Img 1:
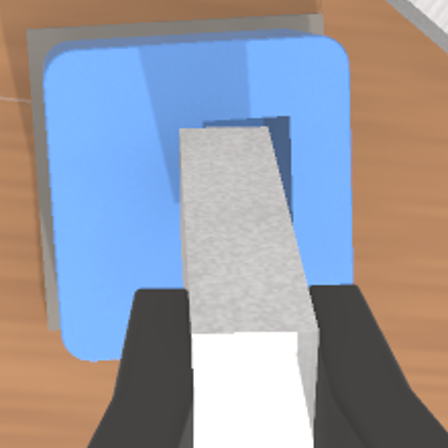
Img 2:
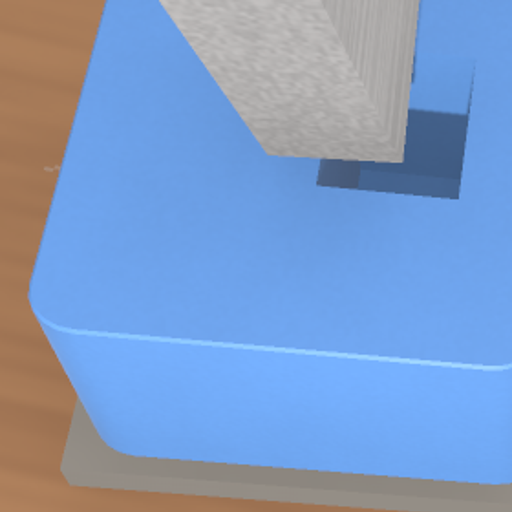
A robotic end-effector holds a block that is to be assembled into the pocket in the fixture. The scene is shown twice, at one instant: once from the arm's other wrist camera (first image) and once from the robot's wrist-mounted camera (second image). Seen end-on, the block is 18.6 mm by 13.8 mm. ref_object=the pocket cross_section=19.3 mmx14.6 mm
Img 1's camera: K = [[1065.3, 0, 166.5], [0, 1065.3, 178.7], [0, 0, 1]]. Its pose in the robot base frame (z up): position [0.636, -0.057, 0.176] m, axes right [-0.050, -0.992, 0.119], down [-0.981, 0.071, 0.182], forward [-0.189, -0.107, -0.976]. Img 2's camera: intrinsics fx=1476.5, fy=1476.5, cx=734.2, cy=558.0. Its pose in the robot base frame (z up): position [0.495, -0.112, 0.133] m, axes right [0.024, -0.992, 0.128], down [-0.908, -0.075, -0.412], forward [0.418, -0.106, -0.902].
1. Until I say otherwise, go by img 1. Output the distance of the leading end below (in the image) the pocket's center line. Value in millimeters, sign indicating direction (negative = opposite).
-0.4
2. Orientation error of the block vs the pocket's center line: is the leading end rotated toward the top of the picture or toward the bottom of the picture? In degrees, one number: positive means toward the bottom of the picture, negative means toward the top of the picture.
-15
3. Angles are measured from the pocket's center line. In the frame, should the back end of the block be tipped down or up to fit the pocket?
up
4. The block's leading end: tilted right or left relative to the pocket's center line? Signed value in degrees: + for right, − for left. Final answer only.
6
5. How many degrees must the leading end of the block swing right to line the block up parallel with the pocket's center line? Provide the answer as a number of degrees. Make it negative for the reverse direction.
-6
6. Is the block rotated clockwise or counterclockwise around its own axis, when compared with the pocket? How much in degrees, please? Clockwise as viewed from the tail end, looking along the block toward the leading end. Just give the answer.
Clockwise, 1 deg
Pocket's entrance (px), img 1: (248, 176)
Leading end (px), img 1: (223, 180)
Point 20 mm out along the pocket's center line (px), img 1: (274, 200)
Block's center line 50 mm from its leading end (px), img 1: (248, 366)
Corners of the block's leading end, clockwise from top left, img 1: (179, 128), (267, 126), (264, 230), (180, 232)
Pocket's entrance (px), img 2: (398, 119)
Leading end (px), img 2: (344, 75)
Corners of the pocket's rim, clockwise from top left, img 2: (341, 43), (476, 58), (458, 199), (315, 185)
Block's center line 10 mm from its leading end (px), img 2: (318, 24)
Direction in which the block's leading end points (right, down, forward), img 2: [0.00, 0.17, 0.99]
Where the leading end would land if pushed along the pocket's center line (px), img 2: (350, 110)
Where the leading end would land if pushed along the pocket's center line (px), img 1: (217, 174)
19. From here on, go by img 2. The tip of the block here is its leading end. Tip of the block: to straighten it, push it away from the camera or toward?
Toward
